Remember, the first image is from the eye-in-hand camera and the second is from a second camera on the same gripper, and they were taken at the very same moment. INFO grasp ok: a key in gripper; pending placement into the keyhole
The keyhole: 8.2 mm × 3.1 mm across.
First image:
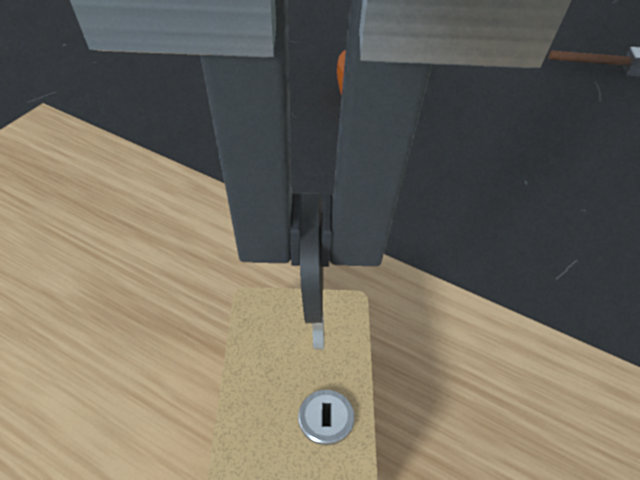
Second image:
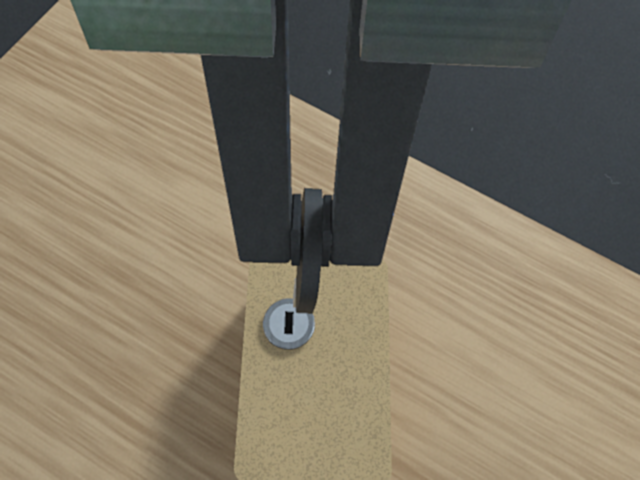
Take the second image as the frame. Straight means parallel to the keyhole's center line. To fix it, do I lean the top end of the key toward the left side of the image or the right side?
Left side
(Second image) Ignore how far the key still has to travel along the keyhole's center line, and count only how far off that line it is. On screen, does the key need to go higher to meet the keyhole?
Yes
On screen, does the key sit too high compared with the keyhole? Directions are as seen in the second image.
No
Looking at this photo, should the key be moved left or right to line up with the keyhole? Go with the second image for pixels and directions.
It should be moved left.
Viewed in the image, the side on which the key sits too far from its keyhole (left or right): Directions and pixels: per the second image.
Right
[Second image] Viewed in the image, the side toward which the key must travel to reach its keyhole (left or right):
Left
